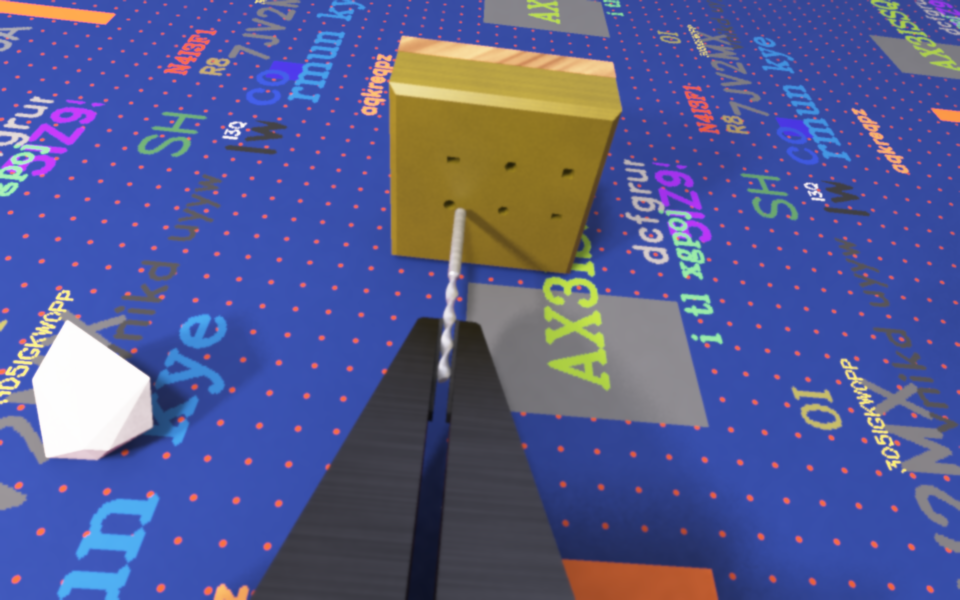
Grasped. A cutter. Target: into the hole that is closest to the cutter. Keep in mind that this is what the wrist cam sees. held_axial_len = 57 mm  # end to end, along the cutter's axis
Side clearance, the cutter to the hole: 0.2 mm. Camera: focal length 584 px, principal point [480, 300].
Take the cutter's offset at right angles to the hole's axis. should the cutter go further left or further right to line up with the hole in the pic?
further left

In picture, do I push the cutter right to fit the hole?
No
